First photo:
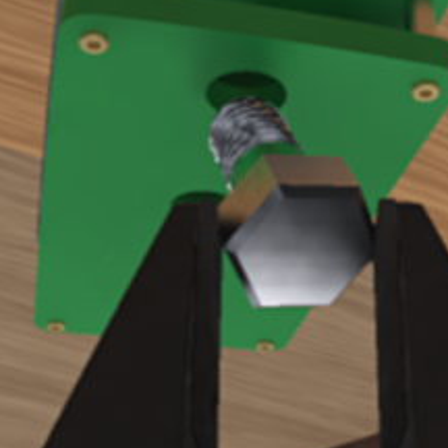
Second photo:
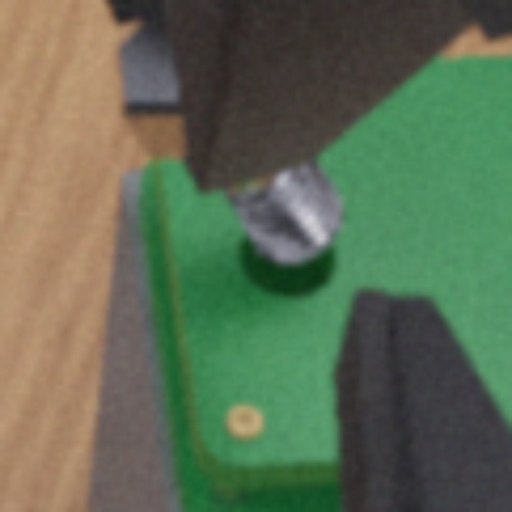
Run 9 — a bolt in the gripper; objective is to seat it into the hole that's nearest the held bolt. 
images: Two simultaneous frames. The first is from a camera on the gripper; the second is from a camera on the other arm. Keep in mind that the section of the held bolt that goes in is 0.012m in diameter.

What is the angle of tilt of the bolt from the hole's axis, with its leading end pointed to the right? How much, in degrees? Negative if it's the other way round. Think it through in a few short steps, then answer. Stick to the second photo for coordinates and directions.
Leading end at (302, 227)
10 mm back along its center line: (270, 177)
If it were straight, that would be at (315, 178)
The difference has a component of 42.8 px to the left
At about 8.28 px/mm, that's 42.8 / 8.28 = 5.2 mm
Its back end leans asin(5.2 / 10) = 31° that way, so its leading end points to the right
So: 31
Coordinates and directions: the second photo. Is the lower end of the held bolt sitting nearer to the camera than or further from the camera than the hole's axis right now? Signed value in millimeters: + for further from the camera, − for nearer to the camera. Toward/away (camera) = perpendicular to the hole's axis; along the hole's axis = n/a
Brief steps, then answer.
The second photo: leading end at (302, 227), hole at (288, 256)
The first photo: leading end at (245, 129), hole at (246, 95)
Let g be the gap along the axis, d the offset away from the second photo's camera, and s the offset to the right in the second photo
s ≈ 0.8 mm
In the second photo it looks 3.9 mm out along the axis: 0.59 g + 0.81 d = 3.9
In the first photo it looks 0.1 mm across the axis (right is positive): 0.85 d - 0.53 s = 0.1
Solving: g = 5.8 mm, d = 0.6 mm
So: 0.6
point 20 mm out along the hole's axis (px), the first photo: (243, 206)
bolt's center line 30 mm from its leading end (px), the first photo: (299, 235)
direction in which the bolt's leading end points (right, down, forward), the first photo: [-0.27, -0.62, 0.74]
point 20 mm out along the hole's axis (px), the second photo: (313, 158)
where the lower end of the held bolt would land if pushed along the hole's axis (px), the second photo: (295, 254)
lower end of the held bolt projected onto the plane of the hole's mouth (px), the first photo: (246, 98)
